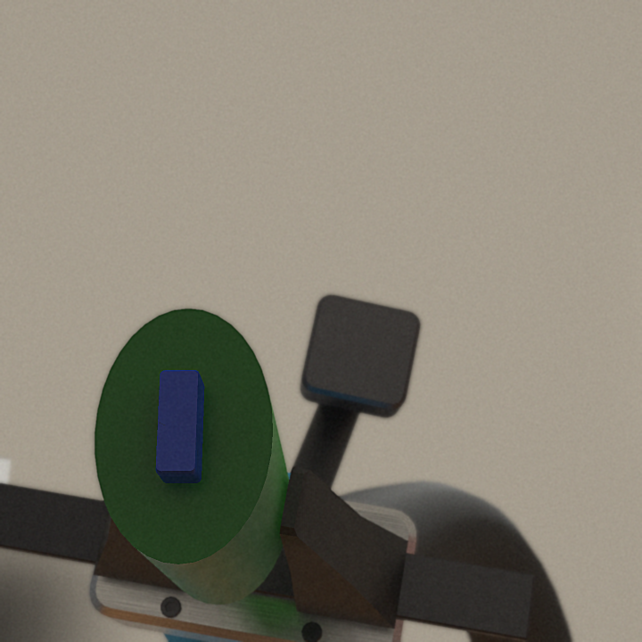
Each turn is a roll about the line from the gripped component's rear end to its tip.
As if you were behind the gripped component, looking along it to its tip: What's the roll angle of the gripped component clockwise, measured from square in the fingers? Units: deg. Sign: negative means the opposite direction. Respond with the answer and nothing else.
10
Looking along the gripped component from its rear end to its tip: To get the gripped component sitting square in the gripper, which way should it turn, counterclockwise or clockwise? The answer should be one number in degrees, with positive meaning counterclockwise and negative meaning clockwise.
10
